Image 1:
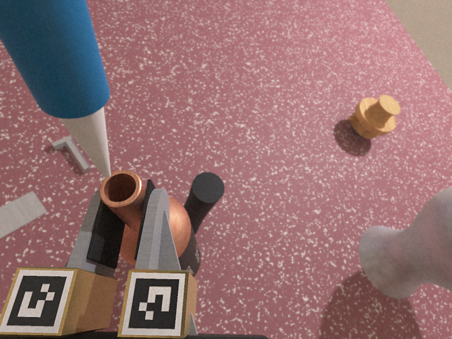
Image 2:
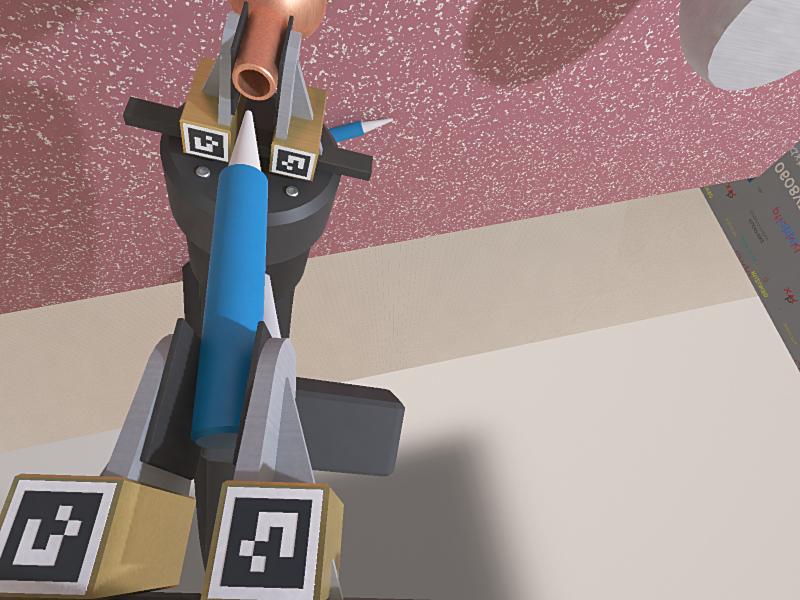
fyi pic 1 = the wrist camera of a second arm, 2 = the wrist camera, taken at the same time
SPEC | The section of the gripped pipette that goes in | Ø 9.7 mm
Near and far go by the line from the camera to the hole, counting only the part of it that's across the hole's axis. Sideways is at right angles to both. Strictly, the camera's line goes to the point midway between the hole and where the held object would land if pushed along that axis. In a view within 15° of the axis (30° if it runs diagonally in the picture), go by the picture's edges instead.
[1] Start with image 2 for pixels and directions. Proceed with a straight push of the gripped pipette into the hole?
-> Not yet. Swing the gripped pipette's back end 5.9 degrees left and 6.8 degrees to the far side, pivoting on its leading end. Move the gripped pipette 0.6 mm left and 1.3 mm to the near side. Then slide it straight in.
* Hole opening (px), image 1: (120, 187)
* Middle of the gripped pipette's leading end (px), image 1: (107, 174)
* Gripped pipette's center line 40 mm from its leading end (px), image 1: (52, 41)
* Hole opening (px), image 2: (253, 83)
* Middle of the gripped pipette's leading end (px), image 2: (248, 113)
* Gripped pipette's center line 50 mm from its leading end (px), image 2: (239, 242)
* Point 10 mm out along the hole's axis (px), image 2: (248, 105)
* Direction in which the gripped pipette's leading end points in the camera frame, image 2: [-0.12, -0.85, 0.52]
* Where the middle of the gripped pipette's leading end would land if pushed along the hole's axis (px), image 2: (255, 87)
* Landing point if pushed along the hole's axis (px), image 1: (120, 191)
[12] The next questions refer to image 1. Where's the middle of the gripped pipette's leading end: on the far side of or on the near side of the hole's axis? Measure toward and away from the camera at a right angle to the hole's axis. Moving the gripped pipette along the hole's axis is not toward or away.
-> Near side
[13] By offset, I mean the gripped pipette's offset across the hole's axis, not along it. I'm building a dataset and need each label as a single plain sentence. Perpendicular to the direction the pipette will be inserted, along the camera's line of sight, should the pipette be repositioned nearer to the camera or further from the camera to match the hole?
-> It should be repositioned further from the camera.
